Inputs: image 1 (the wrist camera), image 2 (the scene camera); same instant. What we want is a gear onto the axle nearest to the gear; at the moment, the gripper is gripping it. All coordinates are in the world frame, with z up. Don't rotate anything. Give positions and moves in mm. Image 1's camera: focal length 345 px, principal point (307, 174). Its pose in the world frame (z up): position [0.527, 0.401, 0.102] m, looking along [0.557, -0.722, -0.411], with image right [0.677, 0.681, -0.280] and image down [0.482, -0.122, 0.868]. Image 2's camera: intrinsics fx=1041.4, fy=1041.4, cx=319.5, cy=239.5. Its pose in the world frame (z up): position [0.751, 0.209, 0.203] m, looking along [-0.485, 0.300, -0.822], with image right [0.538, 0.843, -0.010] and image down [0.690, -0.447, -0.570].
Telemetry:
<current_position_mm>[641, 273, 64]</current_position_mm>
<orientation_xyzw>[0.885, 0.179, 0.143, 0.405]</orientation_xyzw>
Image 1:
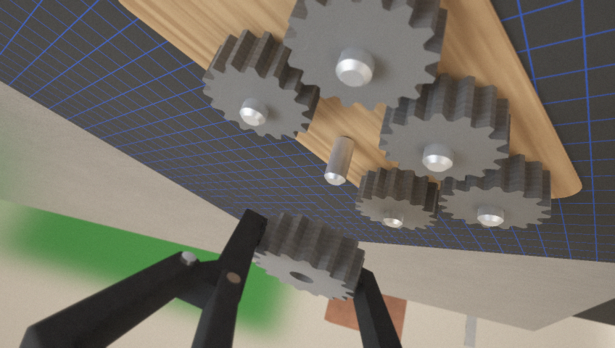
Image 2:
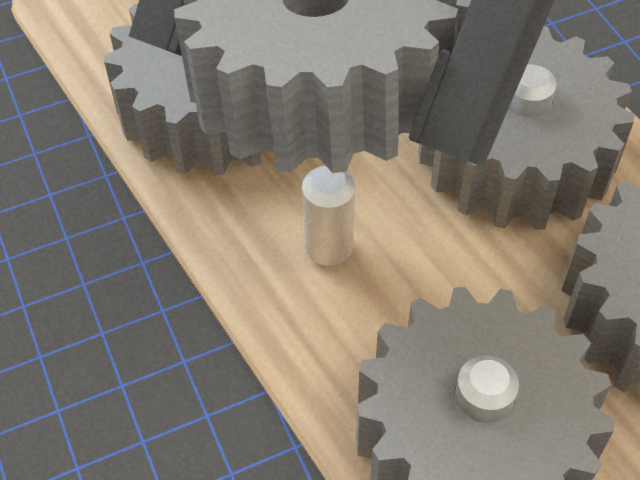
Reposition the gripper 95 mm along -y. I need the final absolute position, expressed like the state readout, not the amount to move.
[641, 178, 64]

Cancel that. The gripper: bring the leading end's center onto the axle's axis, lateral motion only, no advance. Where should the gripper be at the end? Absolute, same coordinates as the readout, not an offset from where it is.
[640, 275, 64]
